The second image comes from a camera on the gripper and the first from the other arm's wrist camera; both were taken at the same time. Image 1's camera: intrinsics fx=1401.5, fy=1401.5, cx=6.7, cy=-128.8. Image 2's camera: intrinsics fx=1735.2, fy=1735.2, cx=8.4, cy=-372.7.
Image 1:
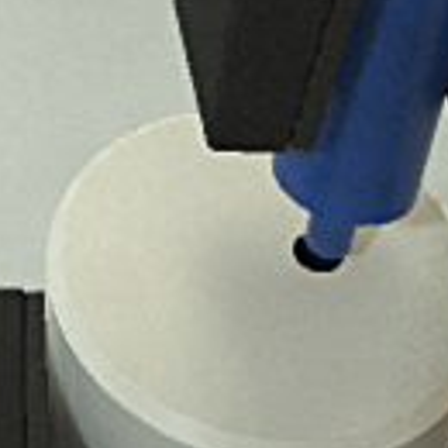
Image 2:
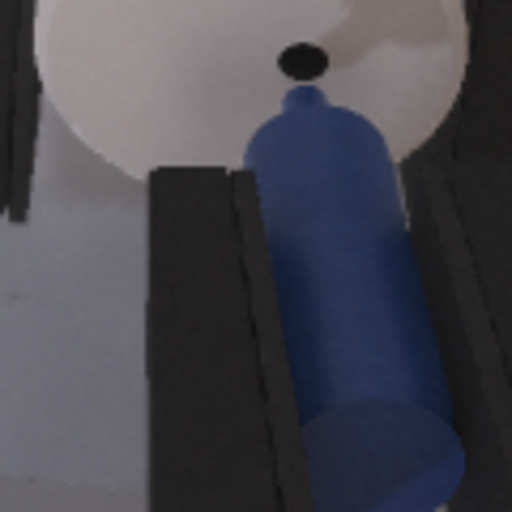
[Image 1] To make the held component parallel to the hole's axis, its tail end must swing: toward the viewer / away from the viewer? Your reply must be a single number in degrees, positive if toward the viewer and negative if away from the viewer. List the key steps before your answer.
If it were straight, the held component would be seen about 41° from end-on
It's seen about 47° from end-on
Its tail end leans 47 - 41 = 6° away from the viewer, so its leading end points toward the viewer
Answer: 6

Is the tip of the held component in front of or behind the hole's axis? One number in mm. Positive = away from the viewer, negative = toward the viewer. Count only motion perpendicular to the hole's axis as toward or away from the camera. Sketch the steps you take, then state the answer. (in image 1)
Image 1: leading end at (327, 241), hole at (318, 252)
Image 2: leading end at (304, 102), hole at (303, 62)
Let g be the gap along the axis, d the offset away from image 1's camera, and s the offset to the right in image 1
s ≈ 0.6 mm
In image 1 it looks 1.0 mm out along the axis: 0.65 g + 0.76 d = 1.0
In image 2 it looks 3.2 mm out along the axis: 0.68 g - 0.64 d + 0.35 s = 3.2
Solving: g = 3.1 mm, d = -1.4 mm
Answer: -1.4

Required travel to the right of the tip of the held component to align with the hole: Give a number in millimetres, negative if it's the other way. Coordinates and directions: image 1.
-0.6

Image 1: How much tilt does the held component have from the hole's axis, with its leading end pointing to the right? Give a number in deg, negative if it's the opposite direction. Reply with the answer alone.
-1
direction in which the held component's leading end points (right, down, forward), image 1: [-0.06, 0.86, 0.50]
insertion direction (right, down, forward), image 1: [0.00, 0.81, 0.59]
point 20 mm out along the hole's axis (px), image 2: (316, 255)
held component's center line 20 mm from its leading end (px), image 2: (339, 285)
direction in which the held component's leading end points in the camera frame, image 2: [0.03, -0.40, 0.92]
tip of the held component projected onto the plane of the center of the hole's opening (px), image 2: (302, 75)
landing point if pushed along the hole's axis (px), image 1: (322, 266)

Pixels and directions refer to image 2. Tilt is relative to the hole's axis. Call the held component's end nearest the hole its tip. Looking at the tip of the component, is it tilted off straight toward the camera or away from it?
Away
